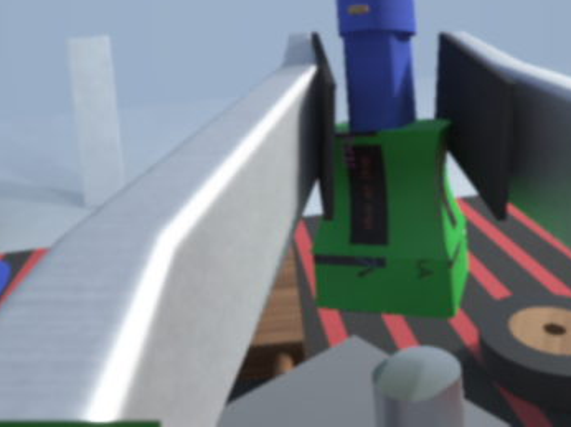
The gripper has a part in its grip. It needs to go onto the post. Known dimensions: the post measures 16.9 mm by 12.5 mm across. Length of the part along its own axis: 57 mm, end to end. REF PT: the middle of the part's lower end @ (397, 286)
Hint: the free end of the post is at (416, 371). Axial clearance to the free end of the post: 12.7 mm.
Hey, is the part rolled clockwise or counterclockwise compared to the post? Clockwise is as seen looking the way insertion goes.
counterclockwise
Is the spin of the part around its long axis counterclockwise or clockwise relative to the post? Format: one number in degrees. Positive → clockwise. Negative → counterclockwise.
-33
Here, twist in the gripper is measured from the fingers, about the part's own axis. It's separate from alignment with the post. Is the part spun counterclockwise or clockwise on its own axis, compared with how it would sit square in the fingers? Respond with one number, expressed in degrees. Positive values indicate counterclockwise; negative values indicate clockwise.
-22
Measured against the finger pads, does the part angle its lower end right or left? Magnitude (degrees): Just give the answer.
right, 3°
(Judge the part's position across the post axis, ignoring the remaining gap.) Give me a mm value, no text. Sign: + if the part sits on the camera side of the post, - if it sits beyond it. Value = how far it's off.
-5.7
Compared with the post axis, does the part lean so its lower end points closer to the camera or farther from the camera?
closer
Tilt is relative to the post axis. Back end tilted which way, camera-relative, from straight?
Away from the camera.
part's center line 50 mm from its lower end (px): (377, 20)
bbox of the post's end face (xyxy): [372, 346, 460, 401]
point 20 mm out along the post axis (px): (408, 262)
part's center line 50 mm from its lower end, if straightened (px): (376, 19)
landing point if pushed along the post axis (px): (402, 352)
